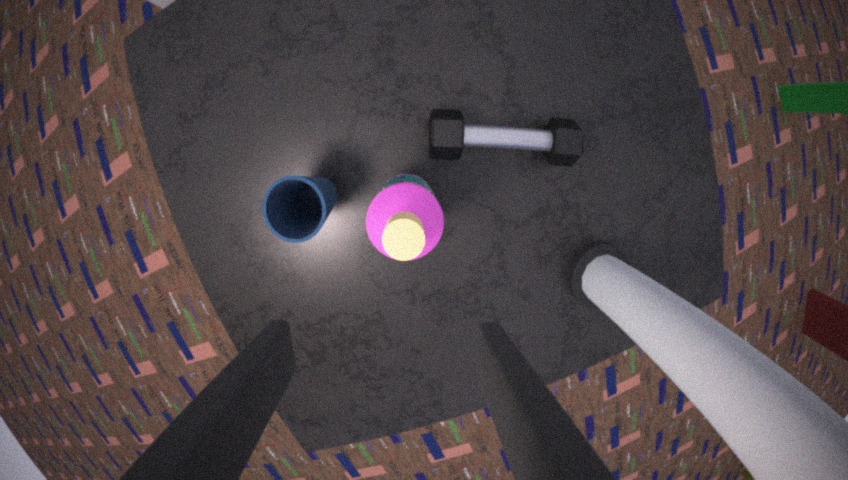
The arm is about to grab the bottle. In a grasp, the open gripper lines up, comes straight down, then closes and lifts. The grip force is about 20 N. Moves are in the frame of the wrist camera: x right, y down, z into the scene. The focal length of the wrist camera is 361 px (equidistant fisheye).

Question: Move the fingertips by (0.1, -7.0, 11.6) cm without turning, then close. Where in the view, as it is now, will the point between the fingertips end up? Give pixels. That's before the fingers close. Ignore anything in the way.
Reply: (403, 199)

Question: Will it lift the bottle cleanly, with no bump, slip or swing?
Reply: No

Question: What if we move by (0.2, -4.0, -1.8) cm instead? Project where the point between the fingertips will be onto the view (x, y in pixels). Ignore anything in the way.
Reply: (380, 245)

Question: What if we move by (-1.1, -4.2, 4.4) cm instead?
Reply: (370, 239)

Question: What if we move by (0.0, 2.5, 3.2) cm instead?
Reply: (392, 378)

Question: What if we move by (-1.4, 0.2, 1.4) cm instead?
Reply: (353, 345)

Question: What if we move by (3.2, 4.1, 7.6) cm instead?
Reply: (451, 376)

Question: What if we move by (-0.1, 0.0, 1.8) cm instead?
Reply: (385, 338)

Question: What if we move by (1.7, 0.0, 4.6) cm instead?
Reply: (428, 323)

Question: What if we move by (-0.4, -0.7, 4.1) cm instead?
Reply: (384, 311)
